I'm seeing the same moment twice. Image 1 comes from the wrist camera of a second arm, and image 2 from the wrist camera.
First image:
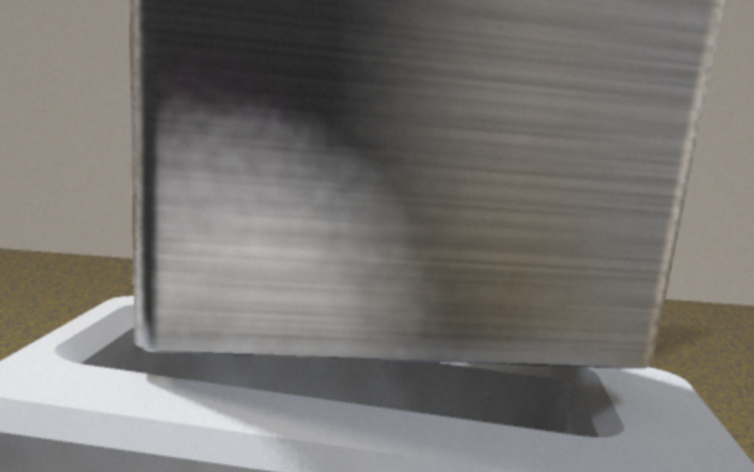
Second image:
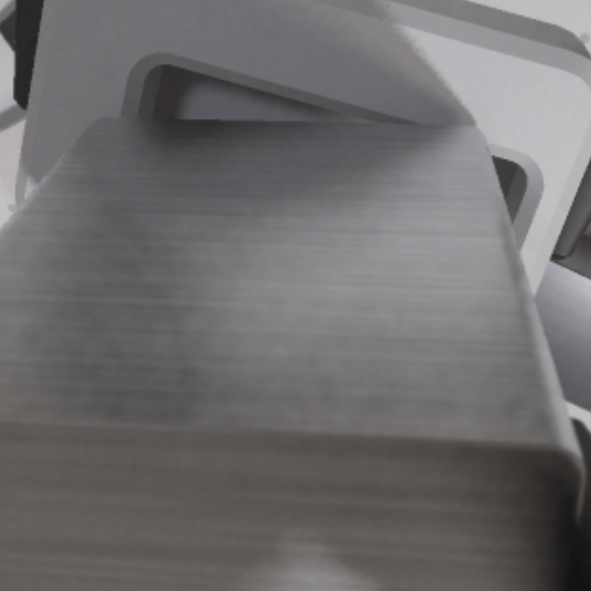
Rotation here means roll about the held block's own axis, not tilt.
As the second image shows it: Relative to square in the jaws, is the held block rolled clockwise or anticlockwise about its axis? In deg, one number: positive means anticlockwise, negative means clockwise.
8
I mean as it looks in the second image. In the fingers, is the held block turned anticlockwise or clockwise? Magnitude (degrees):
8 degrees anticlockwise
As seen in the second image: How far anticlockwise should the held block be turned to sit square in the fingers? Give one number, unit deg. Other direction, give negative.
-8
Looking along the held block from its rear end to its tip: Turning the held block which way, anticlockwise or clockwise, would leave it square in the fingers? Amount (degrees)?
8 degrees clockwise
